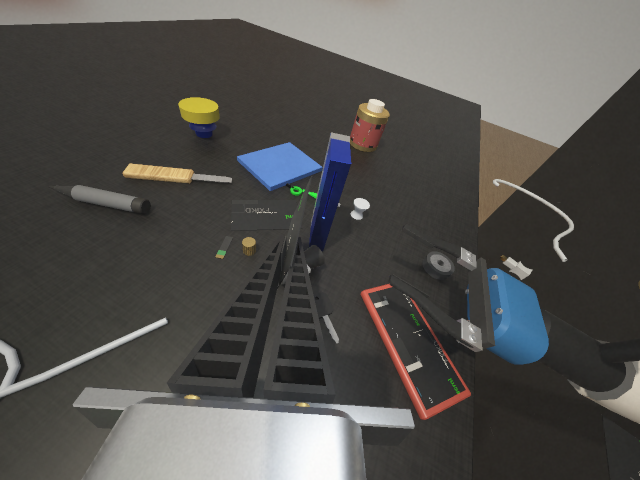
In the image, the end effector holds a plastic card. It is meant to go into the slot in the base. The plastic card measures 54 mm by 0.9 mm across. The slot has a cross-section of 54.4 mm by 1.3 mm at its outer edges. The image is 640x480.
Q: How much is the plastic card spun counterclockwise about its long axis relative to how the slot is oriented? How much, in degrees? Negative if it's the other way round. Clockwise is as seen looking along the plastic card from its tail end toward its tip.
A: -11.8
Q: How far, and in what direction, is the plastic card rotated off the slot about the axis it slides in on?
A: 11.8 degrees clockwise
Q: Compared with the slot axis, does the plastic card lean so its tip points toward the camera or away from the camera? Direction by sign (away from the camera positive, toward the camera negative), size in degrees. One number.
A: -2.4
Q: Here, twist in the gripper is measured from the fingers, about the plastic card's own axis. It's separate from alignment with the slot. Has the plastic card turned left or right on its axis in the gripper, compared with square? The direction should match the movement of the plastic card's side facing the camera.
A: Right
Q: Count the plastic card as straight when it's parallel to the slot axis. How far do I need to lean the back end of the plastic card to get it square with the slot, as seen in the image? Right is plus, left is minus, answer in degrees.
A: 4.0°
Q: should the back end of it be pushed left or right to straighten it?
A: right
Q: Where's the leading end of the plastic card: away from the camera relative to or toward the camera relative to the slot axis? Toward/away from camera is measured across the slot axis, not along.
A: Toward
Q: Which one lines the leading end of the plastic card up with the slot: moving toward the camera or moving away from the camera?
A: Away
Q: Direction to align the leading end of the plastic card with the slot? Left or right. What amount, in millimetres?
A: Right, 25 mm
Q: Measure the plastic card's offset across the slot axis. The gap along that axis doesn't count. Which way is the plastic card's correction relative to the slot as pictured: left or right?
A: Right
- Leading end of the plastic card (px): x=301, y=198
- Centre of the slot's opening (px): x=329, y=197
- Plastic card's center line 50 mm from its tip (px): x=290, y=242
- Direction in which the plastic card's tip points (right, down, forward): [0.12, -0.77, 0.62]
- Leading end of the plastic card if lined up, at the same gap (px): x=328, y=204
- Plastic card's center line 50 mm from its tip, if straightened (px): x=294, y=241
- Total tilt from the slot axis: 4.7°
